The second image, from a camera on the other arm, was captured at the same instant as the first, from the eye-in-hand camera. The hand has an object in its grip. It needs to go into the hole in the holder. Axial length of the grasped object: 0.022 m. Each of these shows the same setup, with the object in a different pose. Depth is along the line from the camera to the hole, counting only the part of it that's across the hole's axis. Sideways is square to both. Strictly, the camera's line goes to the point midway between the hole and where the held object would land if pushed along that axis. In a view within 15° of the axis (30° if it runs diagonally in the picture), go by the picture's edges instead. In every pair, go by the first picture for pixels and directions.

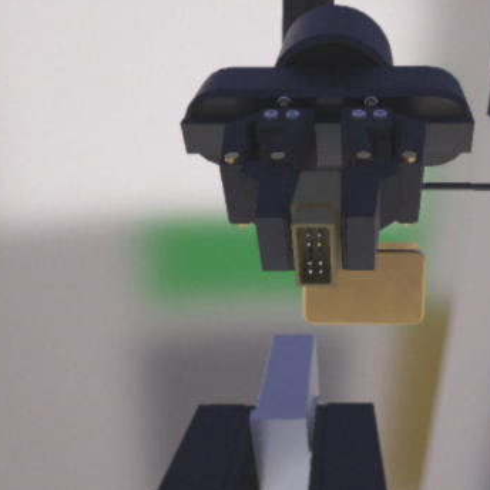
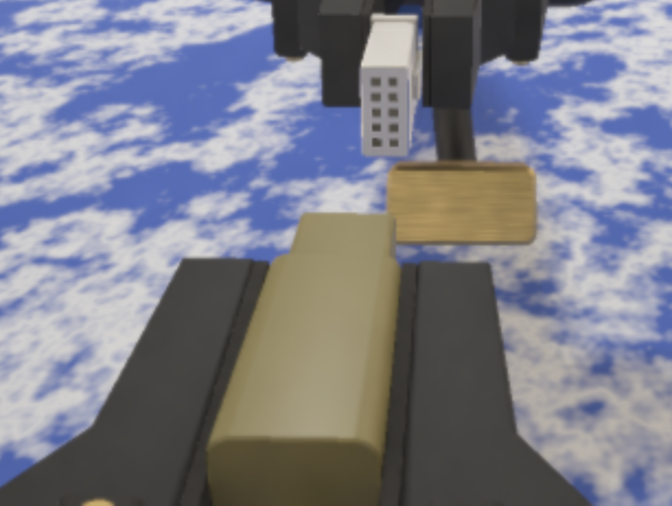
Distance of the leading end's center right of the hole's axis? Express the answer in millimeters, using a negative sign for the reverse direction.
0

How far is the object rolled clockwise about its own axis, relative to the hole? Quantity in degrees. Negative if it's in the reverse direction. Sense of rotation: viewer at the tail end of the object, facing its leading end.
0

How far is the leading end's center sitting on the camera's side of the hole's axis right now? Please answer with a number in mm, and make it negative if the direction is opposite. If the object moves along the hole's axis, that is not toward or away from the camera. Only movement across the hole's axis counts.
0

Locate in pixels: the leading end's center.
(296, 368)

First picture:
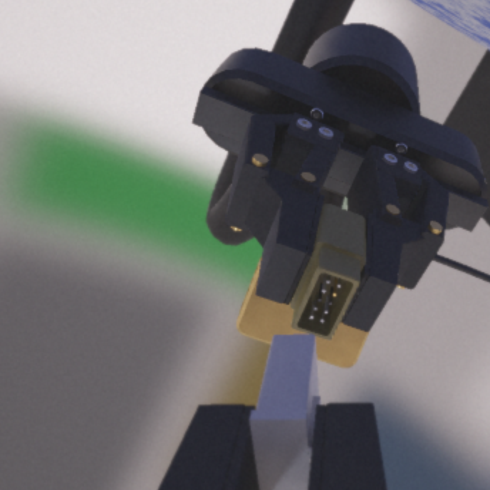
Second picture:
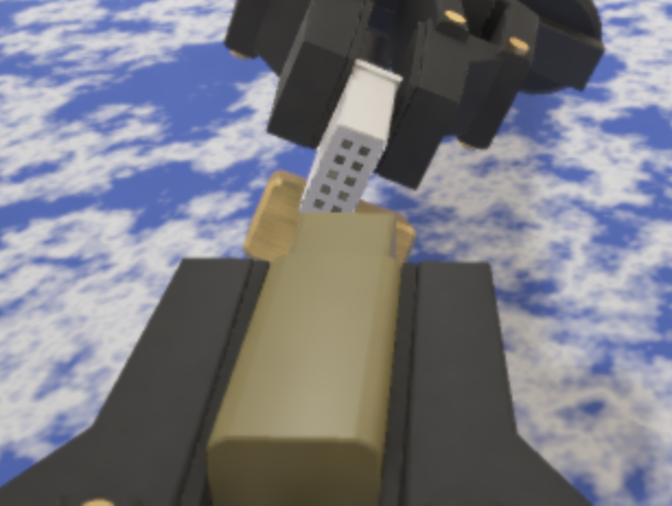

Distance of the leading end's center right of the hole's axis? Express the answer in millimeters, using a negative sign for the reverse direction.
-4

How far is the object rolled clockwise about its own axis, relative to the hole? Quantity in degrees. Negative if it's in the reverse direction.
-23

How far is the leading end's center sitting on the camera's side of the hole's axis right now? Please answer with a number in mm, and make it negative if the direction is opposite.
+5

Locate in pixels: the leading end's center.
(296, 368)

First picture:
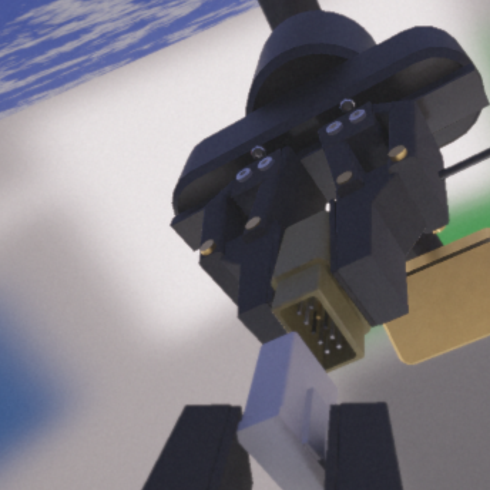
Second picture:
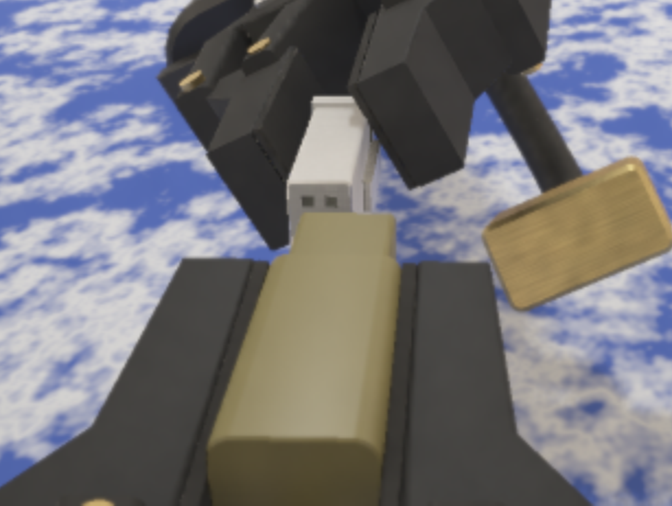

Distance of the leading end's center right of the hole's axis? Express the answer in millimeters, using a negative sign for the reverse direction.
-3

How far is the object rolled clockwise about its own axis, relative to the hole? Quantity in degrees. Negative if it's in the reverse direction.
0

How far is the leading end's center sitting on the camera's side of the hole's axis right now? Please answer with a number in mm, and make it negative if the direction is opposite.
-4

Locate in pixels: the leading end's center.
(300, 368)

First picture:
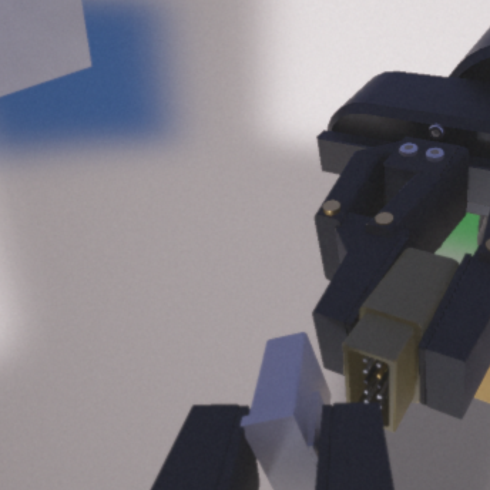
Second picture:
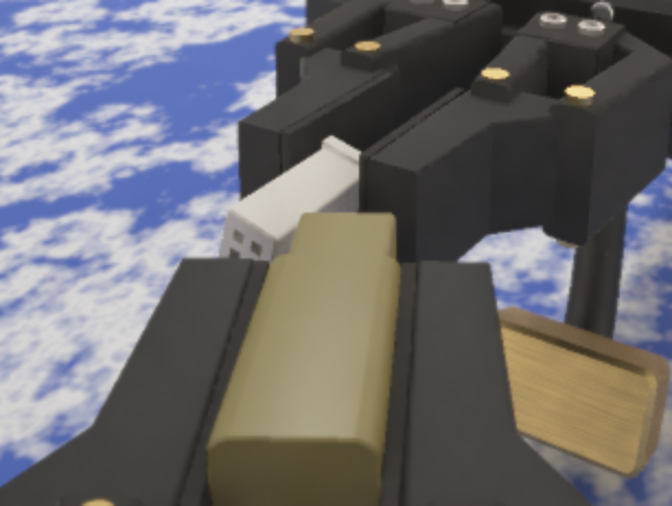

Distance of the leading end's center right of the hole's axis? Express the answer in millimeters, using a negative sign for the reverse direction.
-14

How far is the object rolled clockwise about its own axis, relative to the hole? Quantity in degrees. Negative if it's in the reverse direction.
-15

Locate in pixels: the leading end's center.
(299, 368)

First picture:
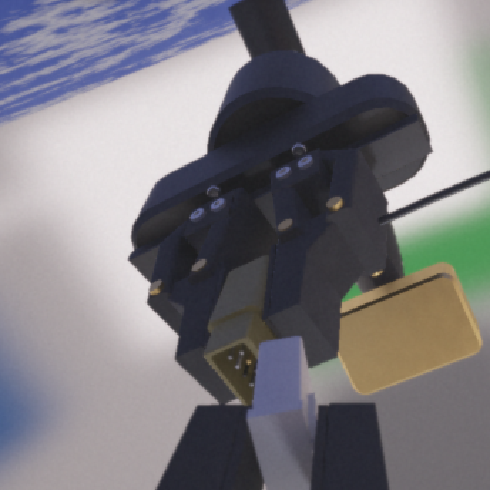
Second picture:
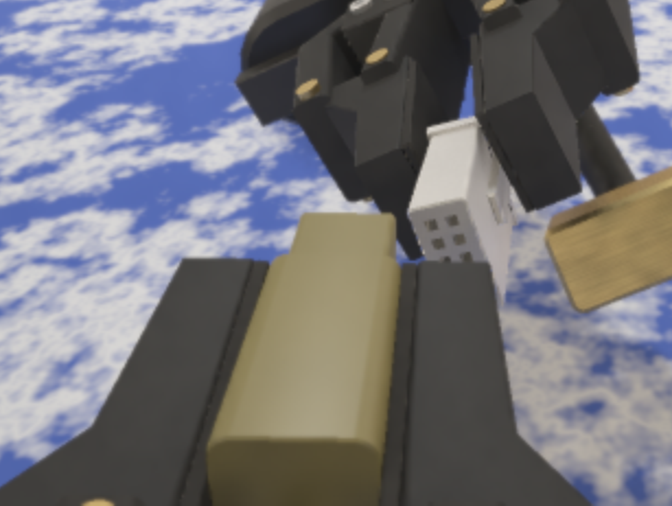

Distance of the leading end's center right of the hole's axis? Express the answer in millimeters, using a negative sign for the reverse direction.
+8

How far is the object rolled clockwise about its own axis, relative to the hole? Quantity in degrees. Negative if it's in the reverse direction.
+19

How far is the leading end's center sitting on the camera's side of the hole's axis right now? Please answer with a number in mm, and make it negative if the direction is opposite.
+11

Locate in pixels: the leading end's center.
(288, 374)

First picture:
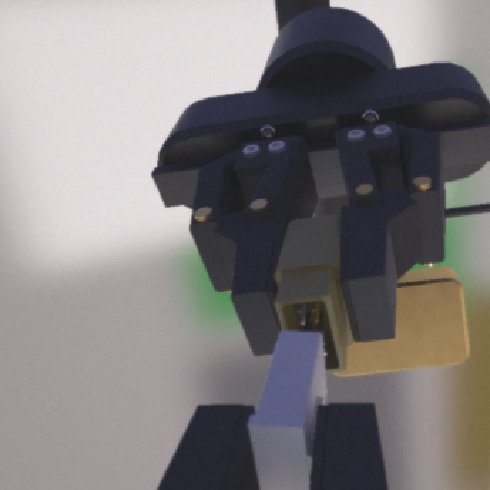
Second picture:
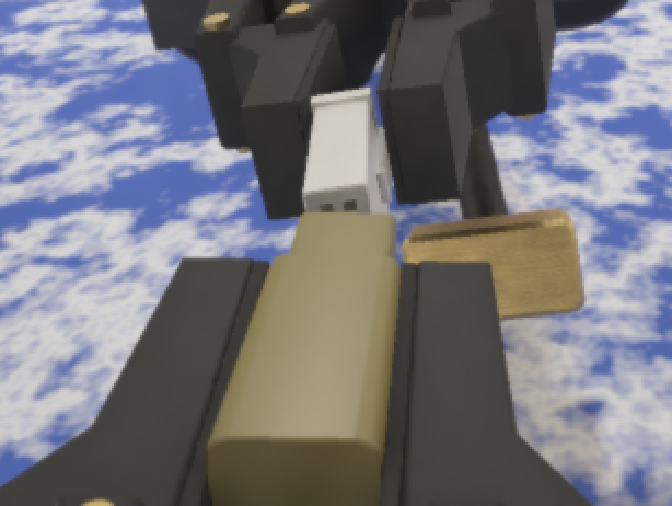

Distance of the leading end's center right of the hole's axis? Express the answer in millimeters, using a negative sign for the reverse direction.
-1

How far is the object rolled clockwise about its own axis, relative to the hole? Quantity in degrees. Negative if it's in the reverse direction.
+8

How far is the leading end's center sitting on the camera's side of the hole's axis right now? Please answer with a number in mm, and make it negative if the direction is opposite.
-2

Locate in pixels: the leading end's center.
(304, 363)
